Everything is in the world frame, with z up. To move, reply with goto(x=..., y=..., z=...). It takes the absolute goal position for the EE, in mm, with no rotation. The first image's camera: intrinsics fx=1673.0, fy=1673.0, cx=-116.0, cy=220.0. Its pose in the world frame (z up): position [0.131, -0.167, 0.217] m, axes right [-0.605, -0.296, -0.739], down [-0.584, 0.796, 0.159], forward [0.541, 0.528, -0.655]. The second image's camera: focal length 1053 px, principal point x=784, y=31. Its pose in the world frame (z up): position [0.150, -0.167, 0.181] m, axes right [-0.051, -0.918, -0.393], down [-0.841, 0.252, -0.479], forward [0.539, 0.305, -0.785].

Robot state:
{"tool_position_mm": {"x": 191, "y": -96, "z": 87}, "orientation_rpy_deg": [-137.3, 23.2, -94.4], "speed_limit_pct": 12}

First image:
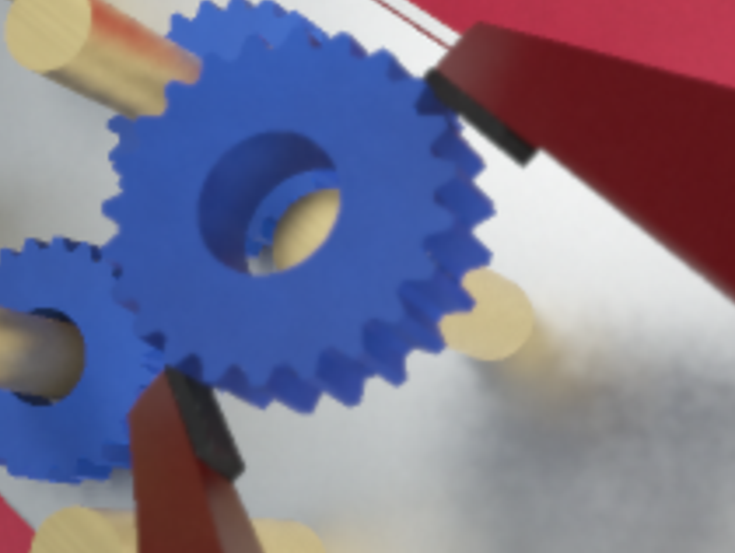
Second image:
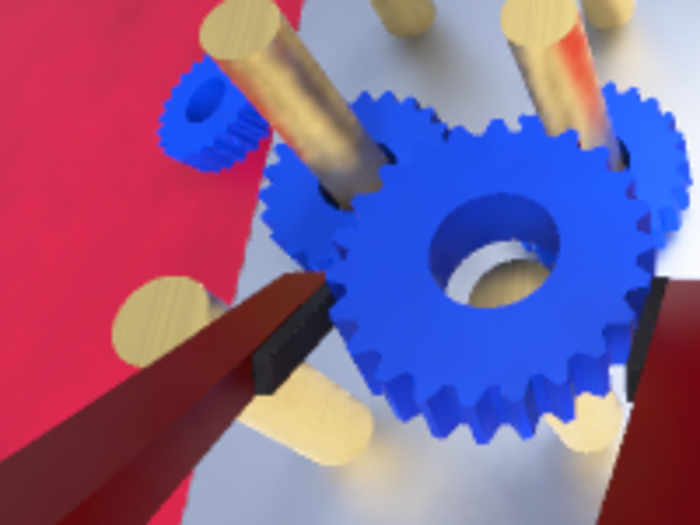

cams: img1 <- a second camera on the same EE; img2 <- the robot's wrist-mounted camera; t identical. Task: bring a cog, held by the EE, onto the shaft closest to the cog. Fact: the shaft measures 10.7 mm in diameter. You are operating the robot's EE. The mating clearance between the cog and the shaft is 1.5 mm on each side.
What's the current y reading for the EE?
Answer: -96 mm
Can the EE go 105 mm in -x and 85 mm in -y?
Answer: goto(x=86, y=-181, z=87)
